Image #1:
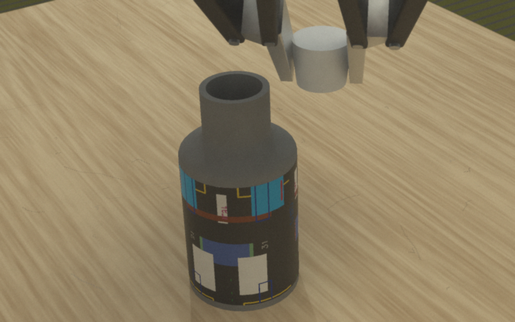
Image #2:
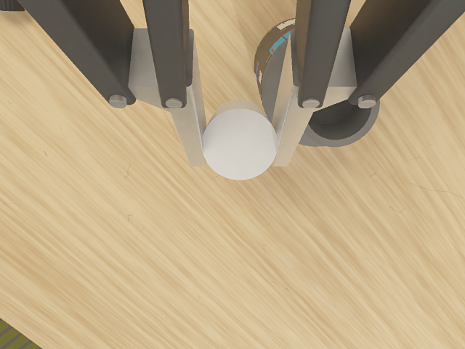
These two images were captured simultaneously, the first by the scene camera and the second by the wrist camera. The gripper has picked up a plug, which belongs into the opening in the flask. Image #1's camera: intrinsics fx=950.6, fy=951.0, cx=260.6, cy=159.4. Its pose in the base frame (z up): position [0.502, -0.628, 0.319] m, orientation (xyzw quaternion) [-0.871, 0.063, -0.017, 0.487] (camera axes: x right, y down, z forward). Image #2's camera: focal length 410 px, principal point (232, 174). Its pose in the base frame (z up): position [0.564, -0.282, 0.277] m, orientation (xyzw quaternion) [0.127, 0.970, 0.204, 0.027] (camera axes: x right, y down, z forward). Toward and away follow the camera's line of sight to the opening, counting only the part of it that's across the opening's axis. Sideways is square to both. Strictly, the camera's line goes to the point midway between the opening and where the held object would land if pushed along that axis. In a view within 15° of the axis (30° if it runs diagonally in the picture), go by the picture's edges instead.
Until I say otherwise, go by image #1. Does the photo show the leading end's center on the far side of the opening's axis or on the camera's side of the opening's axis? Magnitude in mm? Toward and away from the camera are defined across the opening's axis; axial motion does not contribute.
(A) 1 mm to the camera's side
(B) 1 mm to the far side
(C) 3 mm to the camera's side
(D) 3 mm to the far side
D

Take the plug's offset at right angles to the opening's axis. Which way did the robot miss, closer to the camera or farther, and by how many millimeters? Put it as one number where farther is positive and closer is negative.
+3 mm

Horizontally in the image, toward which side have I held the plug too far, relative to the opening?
The right.

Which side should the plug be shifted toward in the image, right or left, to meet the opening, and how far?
Left, 41 mm

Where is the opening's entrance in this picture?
(234, 86)

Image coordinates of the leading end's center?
(321, 81)

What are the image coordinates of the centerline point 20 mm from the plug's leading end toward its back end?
(321, 42)

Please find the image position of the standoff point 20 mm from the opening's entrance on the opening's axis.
(232, 48)

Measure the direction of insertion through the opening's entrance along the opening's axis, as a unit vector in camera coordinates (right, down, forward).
[0.03, 0.85, 0.53]

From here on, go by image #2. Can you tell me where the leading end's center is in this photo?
(238, 127)

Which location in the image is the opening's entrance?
(338, 108)

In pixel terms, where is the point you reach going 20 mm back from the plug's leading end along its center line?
(239, 143)

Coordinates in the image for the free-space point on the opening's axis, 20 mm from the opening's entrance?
(351, 122)

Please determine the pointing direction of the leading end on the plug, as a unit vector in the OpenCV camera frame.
[0.00, -0.40, 0.92]

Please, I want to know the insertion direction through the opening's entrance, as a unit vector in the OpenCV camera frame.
[0.00, -0.40, 0.92]

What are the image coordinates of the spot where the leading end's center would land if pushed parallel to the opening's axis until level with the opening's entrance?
(238, 127)

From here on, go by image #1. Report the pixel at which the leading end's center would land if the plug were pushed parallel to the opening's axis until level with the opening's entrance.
(321, 81)

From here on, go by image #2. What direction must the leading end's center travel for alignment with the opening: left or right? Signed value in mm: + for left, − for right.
-40

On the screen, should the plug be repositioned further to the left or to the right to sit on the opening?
It should be repositioned further to the right.
